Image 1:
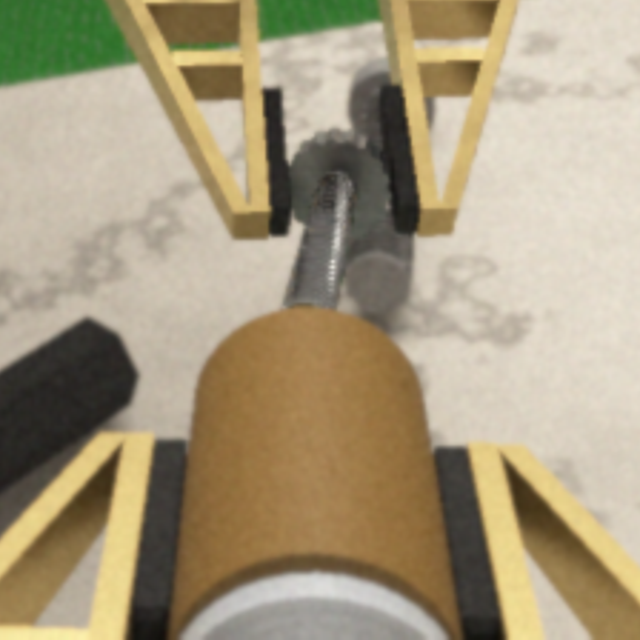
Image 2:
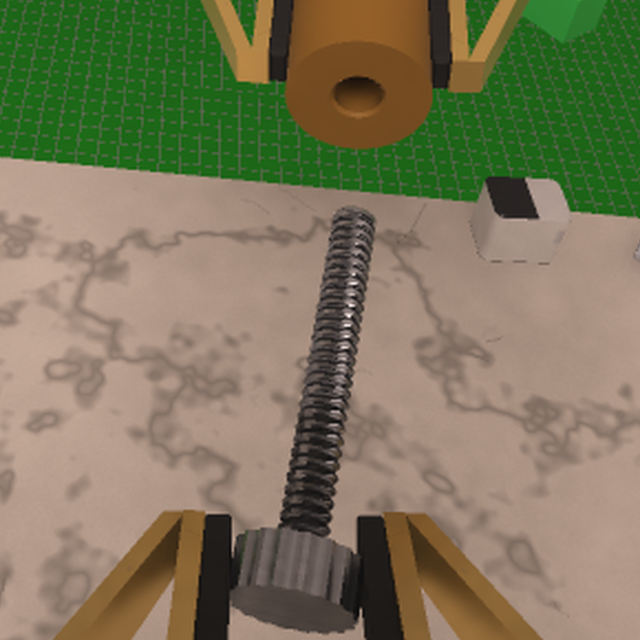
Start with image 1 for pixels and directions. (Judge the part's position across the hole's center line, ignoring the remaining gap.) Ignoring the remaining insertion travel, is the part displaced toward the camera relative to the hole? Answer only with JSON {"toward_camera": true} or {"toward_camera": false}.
{"toward_camera": false}
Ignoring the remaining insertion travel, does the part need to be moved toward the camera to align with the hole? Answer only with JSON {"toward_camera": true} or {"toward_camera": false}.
{"toward_camera": true}
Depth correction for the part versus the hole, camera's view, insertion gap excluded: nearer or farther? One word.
nearer
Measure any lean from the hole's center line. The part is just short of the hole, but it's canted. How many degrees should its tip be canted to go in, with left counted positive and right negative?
-6°
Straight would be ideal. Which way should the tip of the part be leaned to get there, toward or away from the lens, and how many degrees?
Away from the lens, 7°
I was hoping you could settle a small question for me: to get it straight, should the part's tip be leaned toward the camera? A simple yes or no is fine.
No
